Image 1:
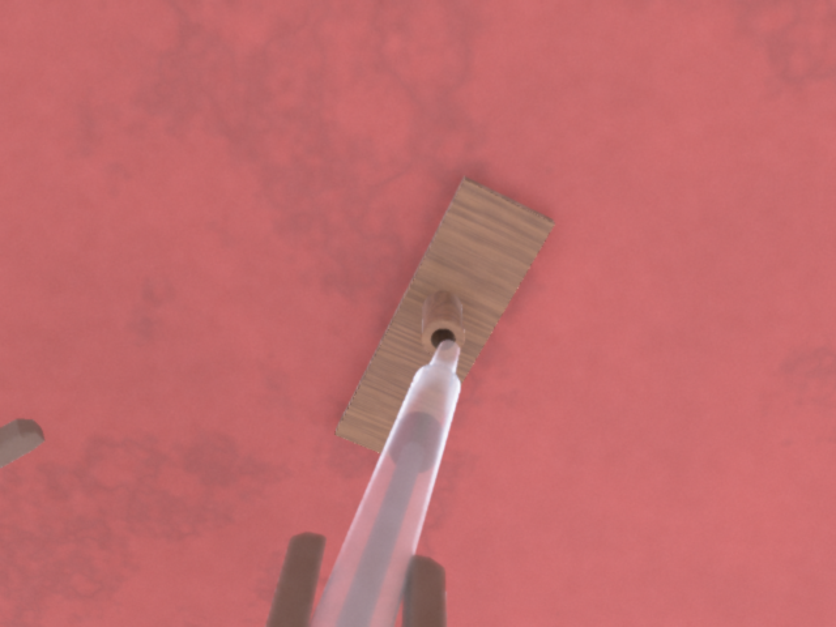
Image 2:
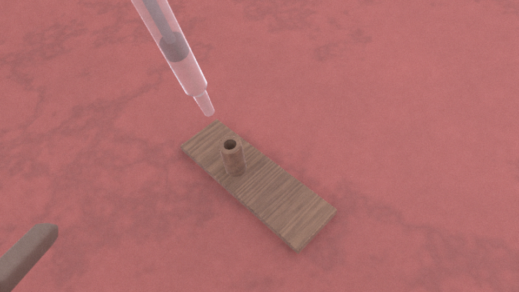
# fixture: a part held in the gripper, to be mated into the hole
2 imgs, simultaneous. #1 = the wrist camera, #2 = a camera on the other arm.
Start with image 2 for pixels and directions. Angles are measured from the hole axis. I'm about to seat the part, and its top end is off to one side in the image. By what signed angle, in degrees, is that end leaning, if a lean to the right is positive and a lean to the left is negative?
-7.4°

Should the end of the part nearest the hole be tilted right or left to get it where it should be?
left

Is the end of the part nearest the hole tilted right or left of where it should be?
right

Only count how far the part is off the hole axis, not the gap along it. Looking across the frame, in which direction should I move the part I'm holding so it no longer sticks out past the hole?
To the right.

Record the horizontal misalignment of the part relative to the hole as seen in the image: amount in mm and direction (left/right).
5 mm left

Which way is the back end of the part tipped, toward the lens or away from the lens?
Toward the lens

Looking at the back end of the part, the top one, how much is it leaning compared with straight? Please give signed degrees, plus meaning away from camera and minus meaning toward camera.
-6.2°

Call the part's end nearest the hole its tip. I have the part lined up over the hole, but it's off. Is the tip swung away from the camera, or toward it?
Away from the camera.

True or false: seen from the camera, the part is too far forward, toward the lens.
False
